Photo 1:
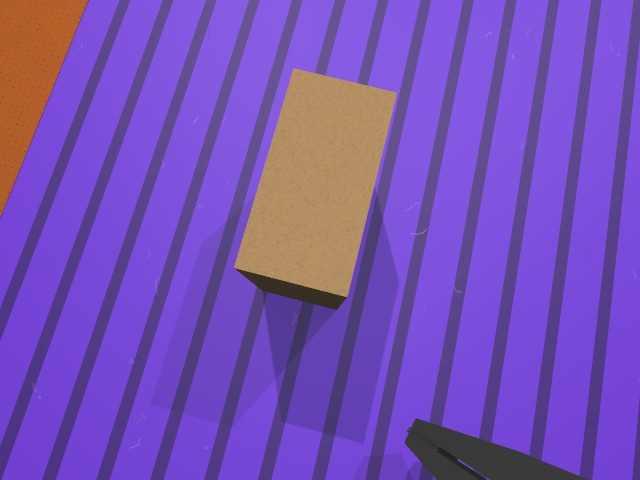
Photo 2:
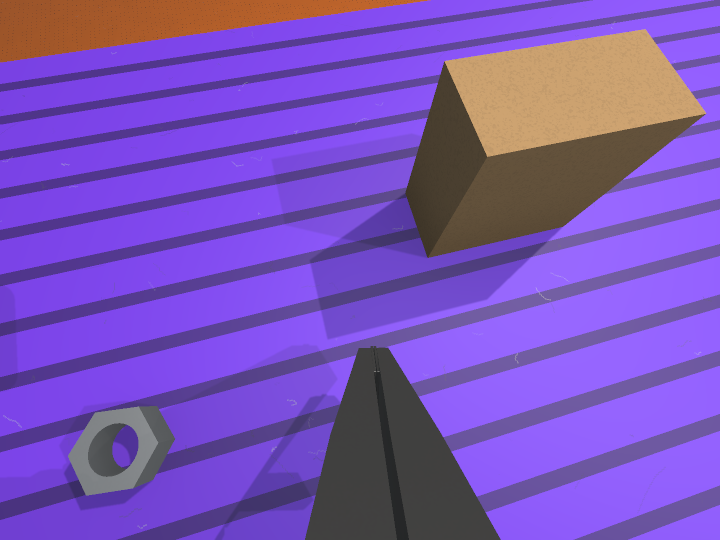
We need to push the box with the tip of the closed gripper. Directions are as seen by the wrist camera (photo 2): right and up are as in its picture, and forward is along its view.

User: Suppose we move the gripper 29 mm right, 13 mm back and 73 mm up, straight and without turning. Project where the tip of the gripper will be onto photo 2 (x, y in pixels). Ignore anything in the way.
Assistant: (466, 145)

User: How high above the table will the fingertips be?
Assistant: 62 mm

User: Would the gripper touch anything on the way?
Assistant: Yes

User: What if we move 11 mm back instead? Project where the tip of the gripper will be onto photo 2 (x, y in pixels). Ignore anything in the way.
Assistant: (373, 373)

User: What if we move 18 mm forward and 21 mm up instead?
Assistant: (372, 301)
